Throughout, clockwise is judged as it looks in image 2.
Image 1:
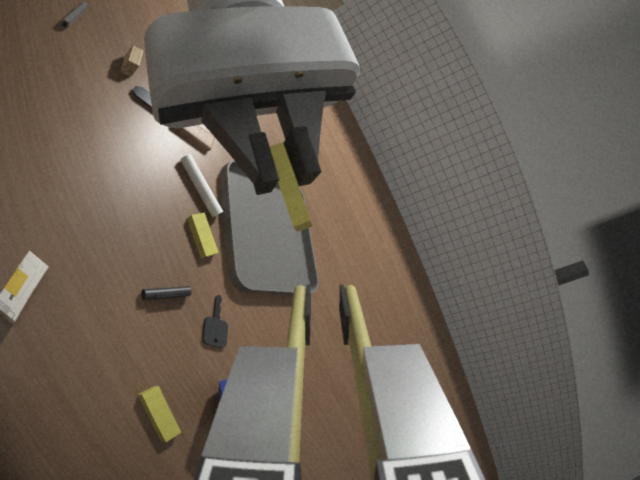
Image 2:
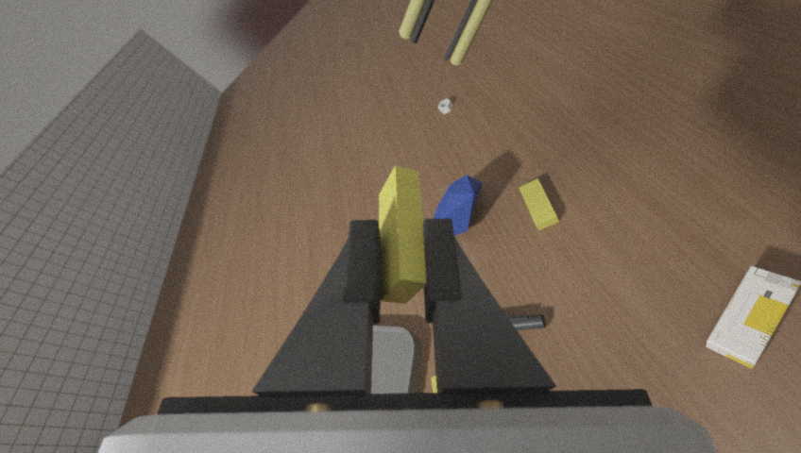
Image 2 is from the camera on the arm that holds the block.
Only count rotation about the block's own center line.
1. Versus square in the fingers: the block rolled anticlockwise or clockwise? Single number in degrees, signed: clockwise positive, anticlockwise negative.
+23

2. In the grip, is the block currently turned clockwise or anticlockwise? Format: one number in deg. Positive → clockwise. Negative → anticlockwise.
+23
